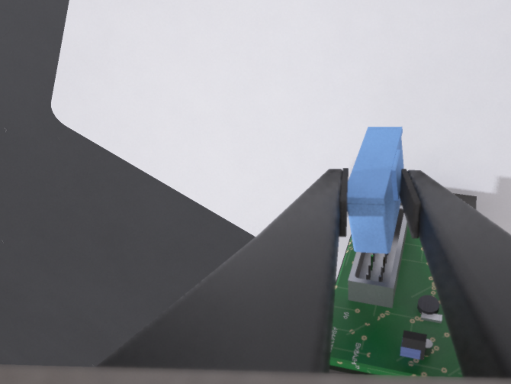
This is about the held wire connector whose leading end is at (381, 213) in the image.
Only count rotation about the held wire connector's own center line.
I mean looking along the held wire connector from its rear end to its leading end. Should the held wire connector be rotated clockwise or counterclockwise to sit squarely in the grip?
Counterclockwise

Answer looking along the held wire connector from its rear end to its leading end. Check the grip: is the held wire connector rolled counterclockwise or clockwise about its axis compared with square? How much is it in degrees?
Clockwise, 12°

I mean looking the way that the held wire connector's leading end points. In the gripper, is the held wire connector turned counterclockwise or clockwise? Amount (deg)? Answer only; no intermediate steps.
Clockwise, 12°

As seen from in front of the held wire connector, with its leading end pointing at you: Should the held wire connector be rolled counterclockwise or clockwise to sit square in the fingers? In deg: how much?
Clockwise, 12°
